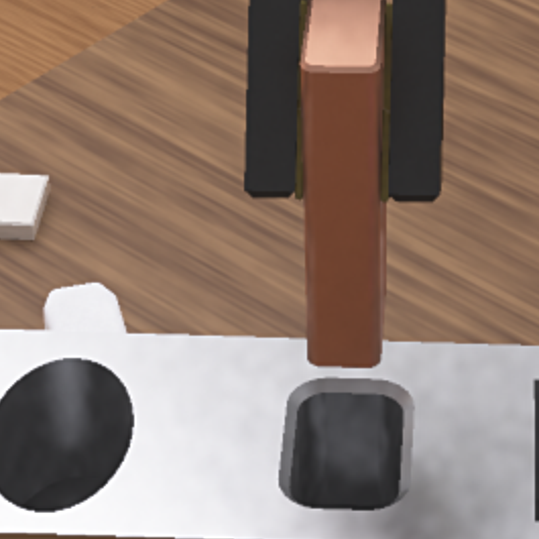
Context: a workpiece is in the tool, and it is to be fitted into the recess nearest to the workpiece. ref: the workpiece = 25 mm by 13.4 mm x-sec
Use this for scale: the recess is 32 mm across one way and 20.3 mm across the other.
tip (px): (347, 325)
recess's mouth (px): (347, 441)
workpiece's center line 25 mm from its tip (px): (346, 216)
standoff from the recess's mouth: 25.7 mm
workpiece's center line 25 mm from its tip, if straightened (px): (346, 216)
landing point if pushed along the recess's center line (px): (348, 431)
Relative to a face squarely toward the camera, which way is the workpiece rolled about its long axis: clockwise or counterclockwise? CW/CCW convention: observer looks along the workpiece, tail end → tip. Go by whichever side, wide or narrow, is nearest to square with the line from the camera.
clockwise
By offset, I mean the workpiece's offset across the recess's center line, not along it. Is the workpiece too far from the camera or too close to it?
Too far from the camera, by 2.9 mm.
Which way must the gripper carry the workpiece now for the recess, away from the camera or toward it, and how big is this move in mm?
Toward the camera, 2.9 mm.
